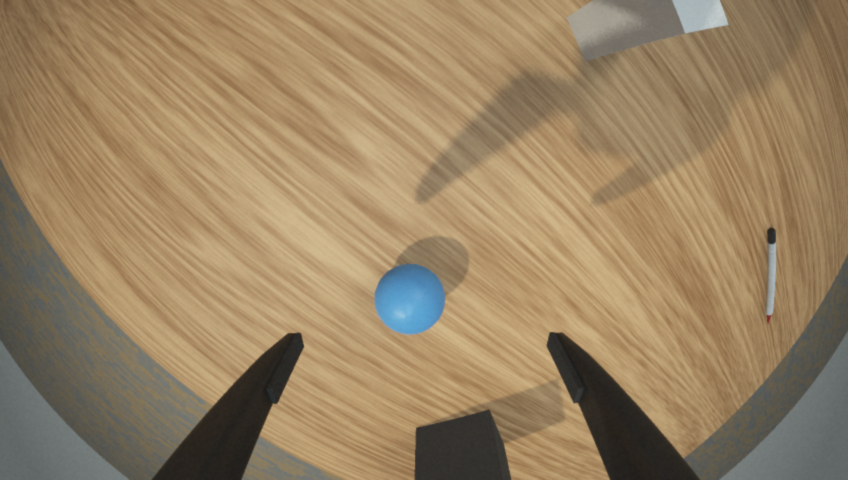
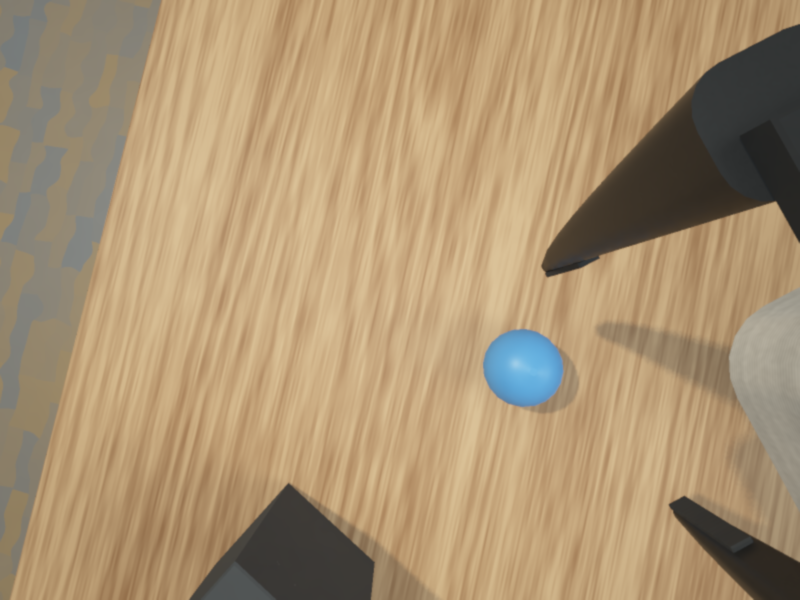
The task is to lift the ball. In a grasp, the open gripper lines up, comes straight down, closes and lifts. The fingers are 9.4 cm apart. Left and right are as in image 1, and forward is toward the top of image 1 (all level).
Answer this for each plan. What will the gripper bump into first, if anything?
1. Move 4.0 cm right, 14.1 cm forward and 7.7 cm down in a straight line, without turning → The tall block
